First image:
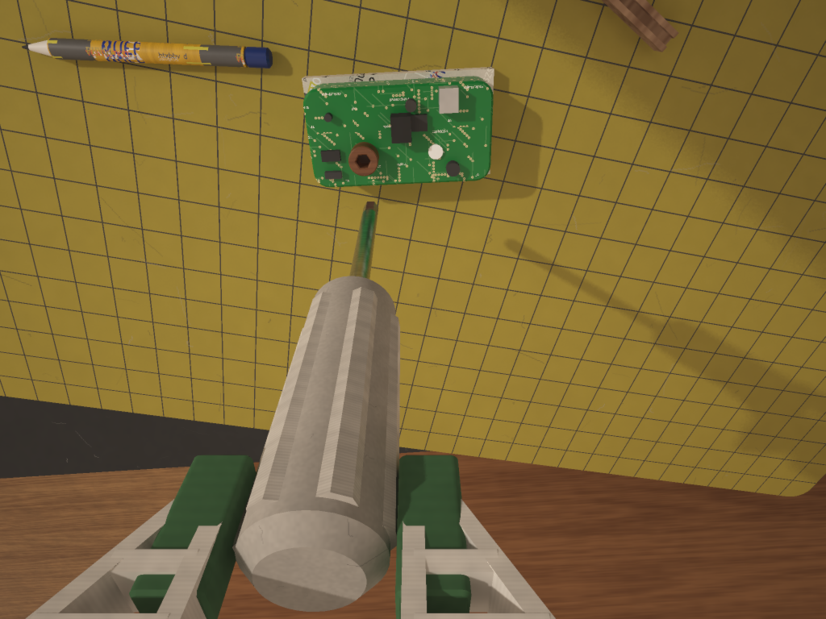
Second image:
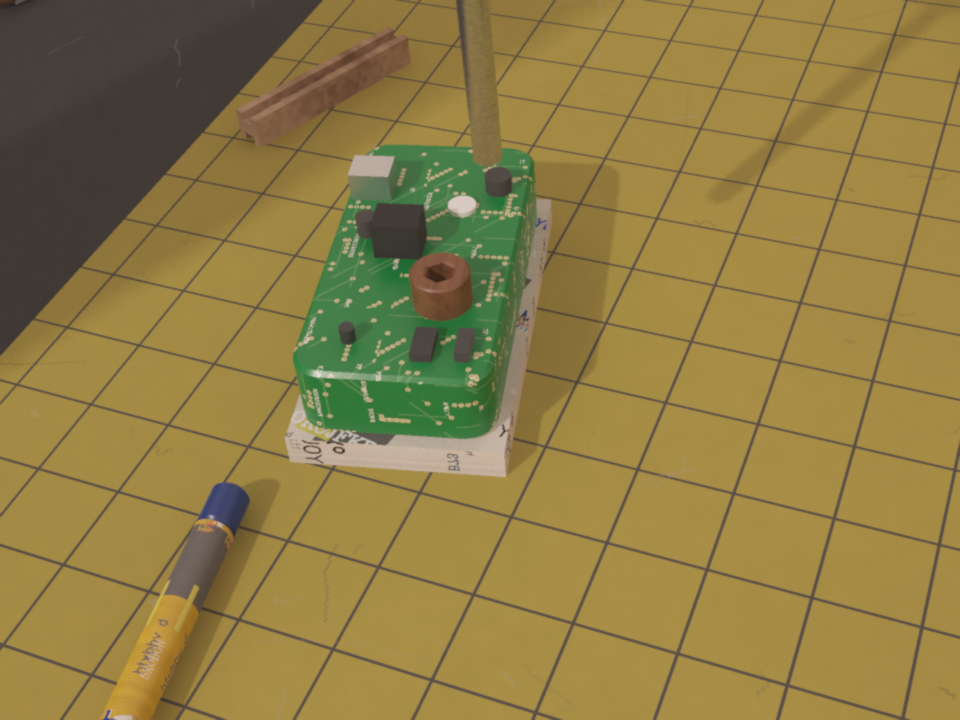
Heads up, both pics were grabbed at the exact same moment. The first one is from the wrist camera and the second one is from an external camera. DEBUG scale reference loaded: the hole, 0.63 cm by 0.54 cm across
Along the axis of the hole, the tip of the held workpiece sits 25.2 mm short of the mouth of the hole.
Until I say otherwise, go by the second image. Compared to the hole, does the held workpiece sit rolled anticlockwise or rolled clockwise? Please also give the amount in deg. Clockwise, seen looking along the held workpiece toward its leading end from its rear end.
3 degrees clockwise

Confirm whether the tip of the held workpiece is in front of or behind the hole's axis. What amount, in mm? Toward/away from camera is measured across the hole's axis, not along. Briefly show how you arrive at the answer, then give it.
The second image: leading end at (488, 159), hole at (439, 271)
The first image: leading end at (371, 207), hole at (363, 161)
Let g be the gap along the axis, d the offset away from the second image's camera, and s the offset to the right in the second image
s ≈ 11.6 mm
In the second image it looks 20.1 mm out along the axis: 0.77 g + 0.64 d - 0.02 s = 20.1
In the first image it looks 7.9 mm across the axis (right is positive): 0.82 d + 0.57 s = 7.9
Solving: g = 25.1 mm, d = 1.6 mm
Answer: 1.6 mm behind

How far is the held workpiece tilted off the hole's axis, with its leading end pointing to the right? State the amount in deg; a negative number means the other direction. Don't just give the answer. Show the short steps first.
Leading end at (488, 159)
30 mm back along its center line: (474, 19)
If it were straight, that would be at (477, 20)
The difference has a component of 2.7 px to the left
At about 5.66 px/mm, that's 2.7 / 5.66 = 0.5 mm
Its rear end leans asin(0.5 / 30) = 1° that way, so its leading end points to the right
Answer: +1

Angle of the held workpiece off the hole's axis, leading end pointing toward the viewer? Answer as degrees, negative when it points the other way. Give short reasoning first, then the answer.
Leading end at (488, 159)
30 mm back along its center line: (474, 19)
If it were straight, that would be at (477, 20)
The difference has a component of 1.7 px away from the viewer
At about 2.93 px/mm, that's 1.7 / 2.93 = 0.6 mm
Its rear end leans asin(0.6 / 30) = 1° that way, so its leading end points toward the viewer
Answer: +1

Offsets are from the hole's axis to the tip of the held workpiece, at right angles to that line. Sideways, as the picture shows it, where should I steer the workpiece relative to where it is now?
Further left

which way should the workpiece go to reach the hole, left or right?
left
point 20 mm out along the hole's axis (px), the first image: (358, 176)
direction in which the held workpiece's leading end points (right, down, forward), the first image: [-0.02, -0.52, 0.86]
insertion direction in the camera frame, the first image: [0.00, -0.53, 0.85]
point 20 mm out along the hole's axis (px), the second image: (430, 192)
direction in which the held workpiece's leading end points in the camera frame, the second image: [0.08, 0.73, 0.67]
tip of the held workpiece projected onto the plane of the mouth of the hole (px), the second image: (496, 260)
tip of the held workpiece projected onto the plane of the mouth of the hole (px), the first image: (375, 186)

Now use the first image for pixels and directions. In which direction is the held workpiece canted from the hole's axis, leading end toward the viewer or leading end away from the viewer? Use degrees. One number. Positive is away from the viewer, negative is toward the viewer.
+1

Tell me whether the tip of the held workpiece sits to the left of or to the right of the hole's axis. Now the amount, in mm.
7.4 mm right

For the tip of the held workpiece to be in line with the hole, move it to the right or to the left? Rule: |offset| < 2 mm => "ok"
left
